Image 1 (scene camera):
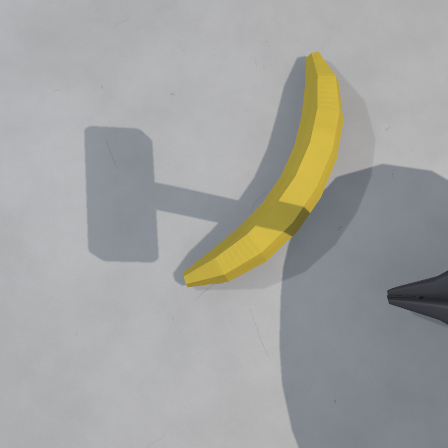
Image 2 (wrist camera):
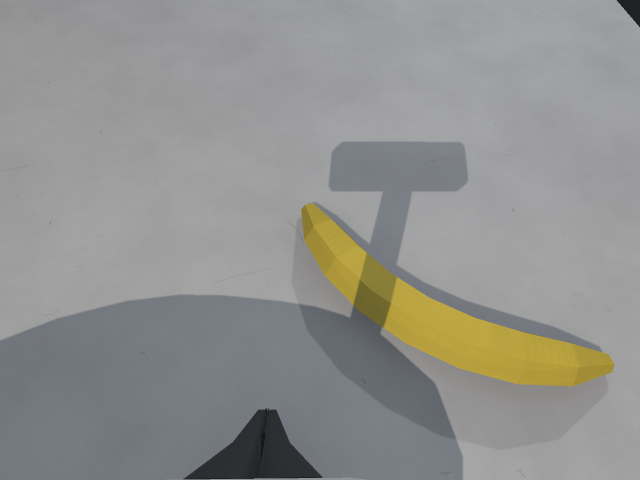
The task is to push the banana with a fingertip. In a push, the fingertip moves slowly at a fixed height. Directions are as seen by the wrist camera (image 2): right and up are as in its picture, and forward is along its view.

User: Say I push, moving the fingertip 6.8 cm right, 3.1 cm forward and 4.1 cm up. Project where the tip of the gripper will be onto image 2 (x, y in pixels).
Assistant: [420, 310]

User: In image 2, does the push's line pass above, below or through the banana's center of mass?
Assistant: Through it

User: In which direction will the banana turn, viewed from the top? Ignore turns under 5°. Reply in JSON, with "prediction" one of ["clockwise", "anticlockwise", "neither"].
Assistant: {"prediction": "neither"}

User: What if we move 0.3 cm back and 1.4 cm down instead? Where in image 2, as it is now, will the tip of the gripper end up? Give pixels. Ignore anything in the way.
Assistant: [266, 466]

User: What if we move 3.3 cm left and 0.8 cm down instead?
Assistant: [184, 446]
